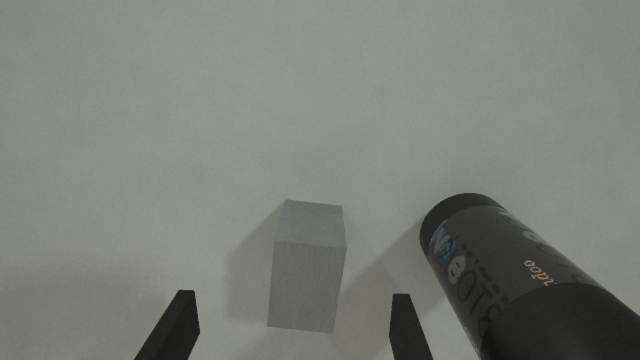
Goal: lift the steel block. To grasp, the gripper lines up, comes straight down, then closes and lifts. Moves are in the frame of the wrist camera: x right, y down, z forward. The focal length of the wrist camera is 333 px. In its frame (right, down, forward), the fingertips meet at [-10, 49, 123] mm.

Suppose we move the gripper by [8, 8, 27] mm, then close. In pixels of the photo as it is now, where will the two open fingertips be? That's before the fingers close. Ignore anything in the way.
[237, 307] and [395, 309]

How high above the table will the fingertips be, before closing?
22 mm

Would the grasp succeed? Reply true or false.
true
